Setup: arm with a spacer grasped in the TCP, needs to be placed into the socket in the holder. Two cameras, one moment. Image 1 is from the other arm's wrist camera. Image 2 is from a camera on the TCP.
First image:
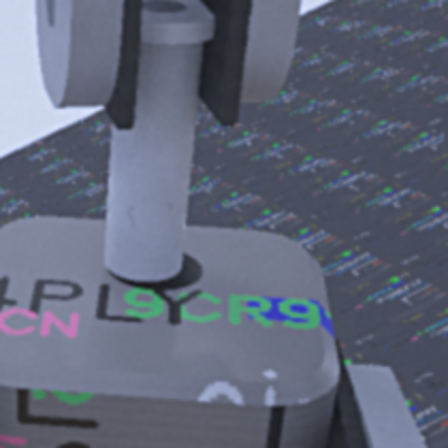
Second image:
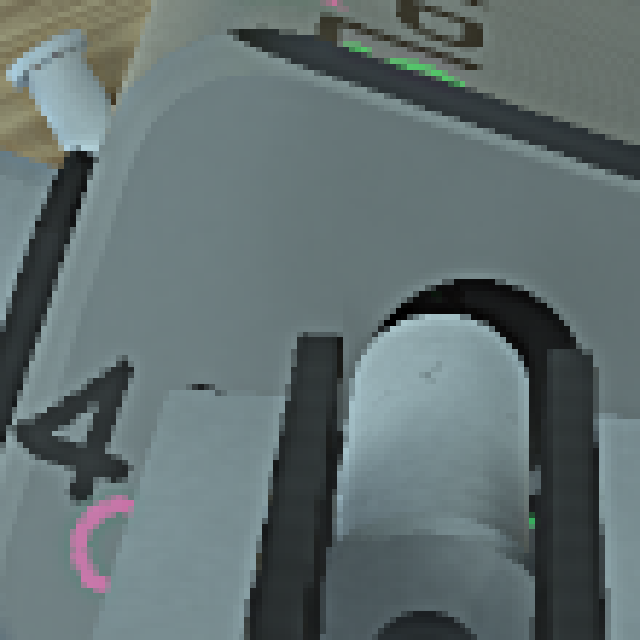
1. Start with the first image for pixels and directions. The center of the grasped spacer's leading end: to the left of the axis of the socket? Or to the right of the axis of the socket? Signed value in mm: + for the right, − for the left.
-1

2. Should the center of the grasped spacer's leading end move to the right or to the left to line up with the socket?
right

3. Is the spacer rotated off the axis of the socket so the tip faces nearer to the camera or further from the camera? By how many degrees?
0°
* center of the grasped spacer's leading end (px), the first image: (142, 262)
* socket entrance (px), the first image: (155, 268)
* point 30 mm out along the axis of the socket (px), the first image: (175, 2)
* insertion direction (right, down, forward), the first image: [-0.04, 0.83, 0.55]
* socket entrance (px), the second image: (474, 383)
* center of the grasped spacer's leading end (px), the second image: (440, 397)
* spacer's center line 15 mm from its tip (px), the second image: (433, 524)
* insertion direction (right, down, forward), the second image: [0.07, -0.41, 0.91]
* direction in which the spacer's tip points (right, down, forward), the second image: [0.06, -0.41, 0.91]
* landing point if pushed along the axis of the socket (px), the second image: (441, 389)
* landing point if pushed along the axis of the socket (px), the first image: (142, 270)
